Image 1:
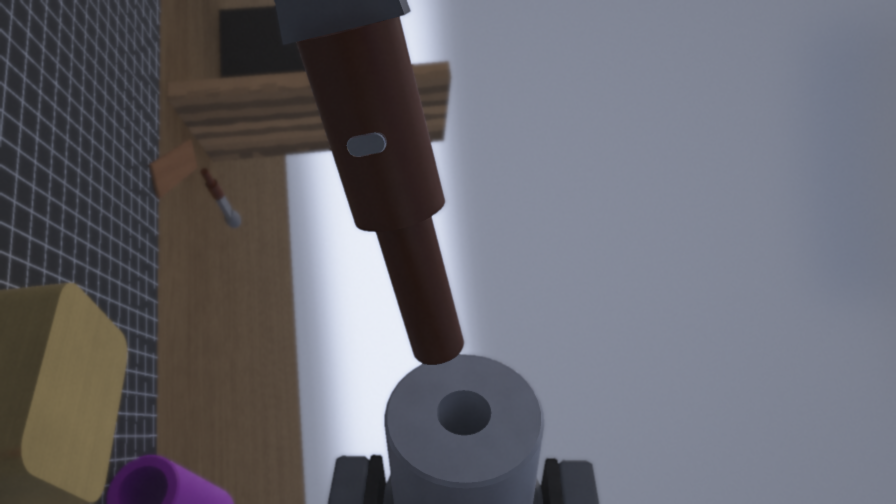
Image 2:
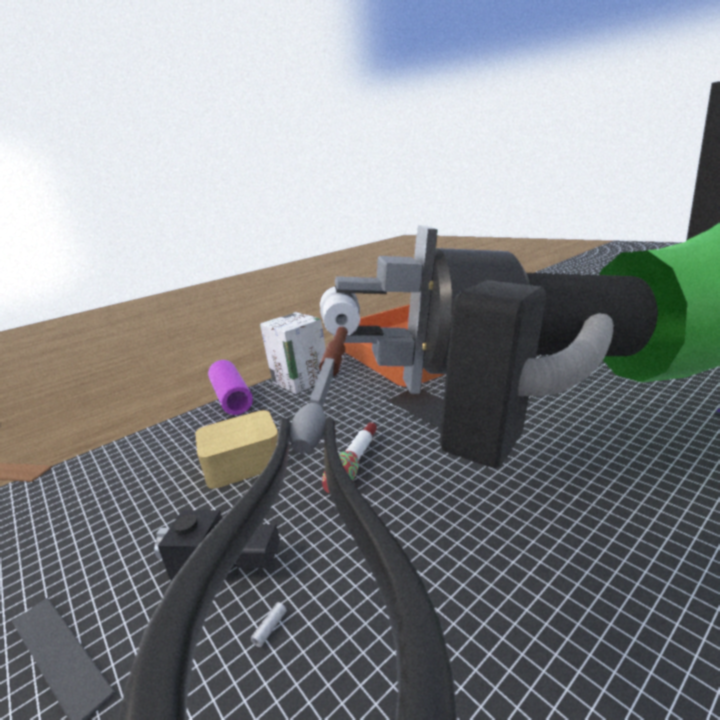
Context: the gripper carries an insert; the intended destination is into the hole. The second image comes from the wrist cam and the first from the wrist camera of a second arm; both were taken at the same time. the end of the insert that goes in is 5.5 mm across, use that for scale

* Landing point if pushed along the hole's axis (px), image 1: (440, 412)
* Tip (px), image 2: (342, 331)
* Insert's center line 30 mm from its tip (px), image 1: (355, 53)
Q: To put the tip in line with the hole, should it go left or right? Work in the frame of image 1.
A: Right
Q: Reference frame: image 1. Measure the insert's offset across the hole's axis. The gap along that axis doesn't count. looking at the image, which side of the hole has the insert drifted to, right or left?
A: left
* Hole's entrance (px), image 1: (464, 412)
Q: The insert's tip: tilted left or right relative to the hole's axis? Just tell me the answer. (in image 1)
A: Right
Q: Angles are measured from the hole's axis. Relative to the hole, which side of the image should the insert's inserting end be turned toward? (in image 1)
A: Left
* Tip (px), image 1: (439, 349)
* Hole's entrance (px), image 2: (341, 319)
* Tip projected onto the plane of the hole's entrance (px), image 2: (341, 324)
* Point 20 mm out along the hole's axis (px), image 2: (343, 331)
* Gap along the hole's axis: 10 mm
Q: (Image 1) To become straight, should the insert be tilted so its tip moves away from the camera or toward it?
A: It should be tilted so its tip moves away from the camera.
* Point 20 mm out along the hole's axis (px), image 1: (465, 279)
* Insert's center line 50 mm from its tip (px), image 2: (319, 394)
